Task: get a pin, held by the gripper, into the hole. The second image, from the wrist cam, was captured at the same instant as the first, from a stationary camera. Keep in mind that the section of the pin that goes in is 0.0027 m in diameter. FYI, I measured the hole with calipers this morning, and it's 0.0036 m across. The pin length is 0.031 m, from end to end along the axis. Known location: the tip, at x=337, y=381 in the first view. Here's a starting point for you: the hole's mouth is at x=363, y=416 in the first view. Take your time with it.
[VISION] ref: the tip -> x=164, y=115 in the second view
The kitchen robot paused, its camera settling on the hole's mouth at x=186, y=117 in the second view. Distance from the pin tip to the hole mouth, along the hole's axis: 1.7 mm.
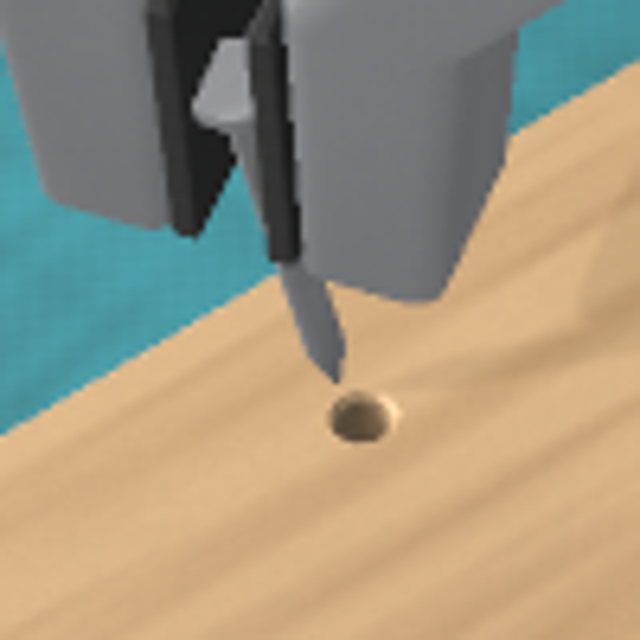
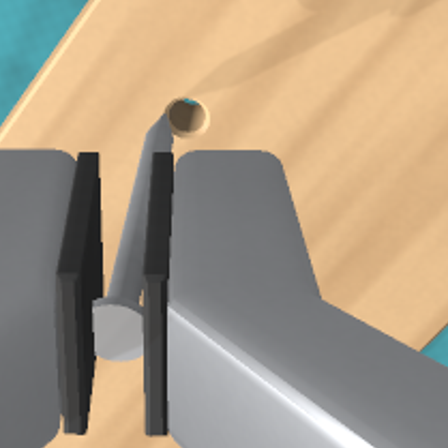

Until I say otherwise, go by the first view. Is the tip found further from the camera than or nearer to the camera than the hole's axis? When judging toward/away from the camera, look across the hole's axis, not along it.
Further

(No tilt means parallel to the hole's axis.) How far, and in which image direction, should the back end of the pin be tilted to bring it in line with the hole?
3.8° to the right

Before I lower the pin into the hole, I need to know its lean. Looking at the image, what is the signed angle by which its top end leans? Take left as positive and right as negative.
3.8°

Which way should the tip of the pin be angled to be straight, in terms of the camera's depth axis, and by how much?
Toward the camera, 6.1°

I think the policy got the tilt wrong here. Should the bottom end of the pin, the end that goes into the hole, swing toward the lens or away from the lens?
toward
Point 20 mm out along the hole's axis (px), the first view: x=317, y=199
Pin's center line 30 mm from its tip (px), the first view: x=237, y=90
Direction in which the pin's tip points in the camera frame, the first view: [0.05, 0.38, 0.92]
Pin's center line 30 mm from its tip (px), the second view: x=117, y=324
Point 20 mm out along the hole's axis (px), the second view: x=160, y=221
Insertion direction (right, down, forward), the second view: [0.17, -0.48, 0.86]
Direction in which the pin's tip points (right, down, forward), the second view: [0.16, -0.59, 0.79]
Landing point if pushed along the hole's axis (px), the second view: x=166, y=107
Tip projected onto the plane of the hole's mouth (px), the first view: x=341, y=398
